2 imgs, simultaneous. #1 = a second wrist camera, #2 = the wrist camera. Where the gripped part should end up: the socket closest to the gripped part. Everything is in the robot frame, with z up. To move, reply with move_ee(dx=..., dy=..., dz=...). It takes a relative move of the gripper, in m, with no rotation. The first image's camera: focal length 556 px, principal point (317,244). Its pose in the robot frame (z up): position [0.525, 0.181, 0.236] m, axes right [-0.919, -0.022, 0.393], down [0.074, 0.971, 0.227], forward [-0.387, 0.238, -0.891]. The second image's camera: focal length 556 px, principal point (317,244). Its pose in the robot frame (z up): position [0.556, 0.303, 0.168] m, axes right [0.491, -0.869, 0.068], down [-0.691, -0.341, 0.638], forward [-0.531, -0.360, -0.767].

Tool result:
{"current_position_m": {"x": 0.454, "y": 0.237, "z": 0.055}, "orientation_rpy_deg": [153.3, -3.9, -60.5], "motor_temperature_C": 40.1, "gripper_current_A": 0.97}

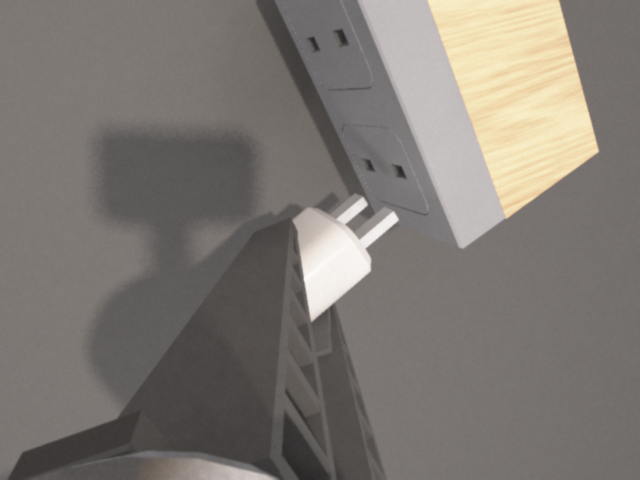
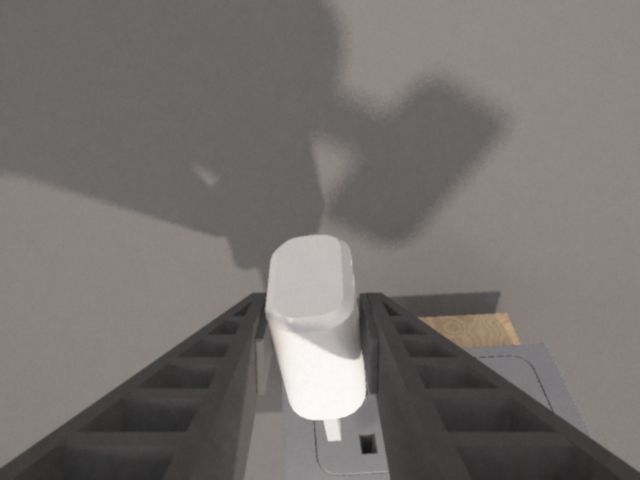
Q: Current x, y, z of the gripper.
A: {"x": 0.454, "y": 0.237, "z": 0.055}

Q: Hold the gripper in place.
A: move_ee(dx=0.000, dy=0.000, dz=0.000)

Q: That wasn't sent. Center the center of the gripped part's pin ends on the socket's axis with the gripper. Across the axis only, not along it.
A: move_ee(dx=0.005, dy=-0.009, dz=-0.001)
